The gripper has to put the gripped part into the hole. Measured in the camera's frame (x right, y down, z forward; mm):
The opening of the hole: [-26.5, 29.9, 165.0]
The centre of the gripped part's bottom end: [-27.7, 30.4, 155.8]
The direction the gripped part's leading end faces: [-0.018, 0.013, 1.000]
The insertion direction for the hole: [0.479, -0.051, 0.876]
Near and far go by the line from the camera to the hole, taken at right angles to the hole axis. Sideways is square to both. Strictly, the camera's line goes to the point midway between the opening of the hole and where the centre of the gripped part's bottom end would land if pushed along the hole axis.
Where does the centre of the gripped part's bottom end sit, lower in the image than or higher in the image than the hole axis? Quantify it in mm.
1 mm lower
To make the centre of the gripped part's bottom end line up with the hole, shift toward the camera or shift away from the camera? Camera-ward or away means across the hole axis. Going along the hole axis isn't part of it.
away
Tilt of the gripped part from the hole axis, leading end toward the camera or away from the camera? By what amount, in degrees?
29.2 degrees away
